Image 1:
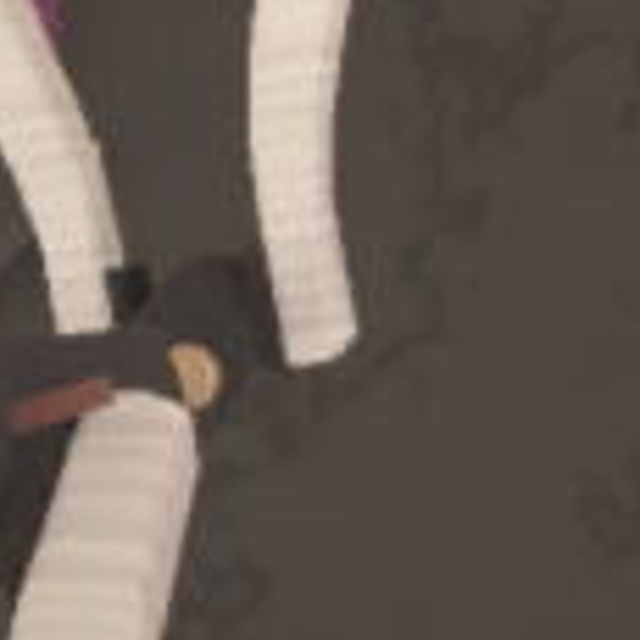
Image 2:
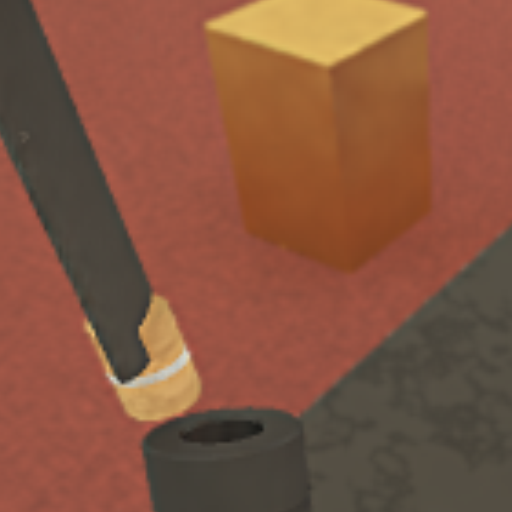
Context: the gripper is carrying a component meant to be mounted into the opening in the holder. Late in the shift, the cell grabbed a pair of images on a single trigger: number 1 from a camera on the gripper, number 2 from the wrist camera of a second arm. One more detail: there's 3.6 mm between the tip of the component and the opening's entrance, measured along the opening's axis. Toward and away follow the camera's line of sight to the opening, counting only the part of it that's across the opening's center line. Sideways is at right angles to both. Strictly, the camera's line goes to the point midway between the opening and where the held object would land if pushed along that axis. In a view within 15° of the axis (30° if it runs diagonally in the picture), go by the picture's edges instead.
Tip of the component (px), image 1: [187, 378]
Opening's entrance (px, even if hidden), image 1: [164, 388]
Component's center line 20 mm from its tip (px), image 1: [126, 393]
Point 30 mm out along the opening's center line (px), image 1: [63, 533]
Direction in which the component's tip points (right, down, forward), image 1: [0.08, 0.03, 1.00]
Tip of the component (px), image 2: [164, 398]
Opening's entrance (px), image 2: [223, 429]
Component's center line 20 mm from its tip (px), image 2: [70, 188]
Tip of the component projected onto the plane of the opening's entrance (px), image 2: [170, 436]
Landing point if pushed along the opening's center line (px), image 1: [197, 364]
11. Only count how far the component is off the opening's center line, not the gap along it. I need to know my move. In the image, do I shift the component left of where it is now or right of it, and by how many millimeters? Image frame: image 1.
Left of it, 3.6 mm
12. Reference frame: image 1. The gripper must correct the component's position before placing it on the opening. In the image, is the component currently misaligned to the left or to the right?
To the right
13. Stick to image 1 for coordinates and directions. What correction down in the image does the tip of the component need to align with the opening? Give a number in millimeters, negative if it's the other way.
2.9
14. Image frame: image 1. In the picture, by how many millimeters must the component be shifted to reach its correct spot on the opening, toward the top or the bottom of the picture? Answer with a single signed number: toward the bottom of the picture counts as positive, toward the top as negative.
+2.9 mm
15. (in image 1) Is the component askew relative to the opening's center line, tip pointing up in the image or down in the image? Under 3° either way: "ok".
Down
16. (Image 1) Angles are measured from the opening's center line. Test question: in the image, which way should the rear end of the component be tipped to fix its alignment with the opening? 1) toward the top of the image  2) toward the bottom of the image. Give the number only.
2
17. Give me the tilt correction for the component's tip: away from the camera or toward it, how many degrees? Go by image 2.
Toward the camera, 16.1°
